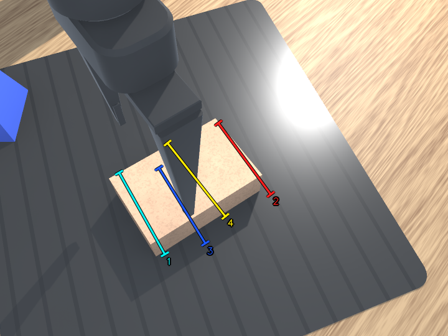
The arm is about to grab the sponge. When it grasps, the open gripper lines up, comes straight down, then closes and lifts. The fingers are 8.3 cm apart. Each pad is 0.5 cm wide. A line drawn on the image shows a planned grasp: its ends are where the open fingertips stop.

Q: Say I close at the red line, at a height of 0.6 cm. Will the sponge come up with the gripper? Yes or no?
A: No
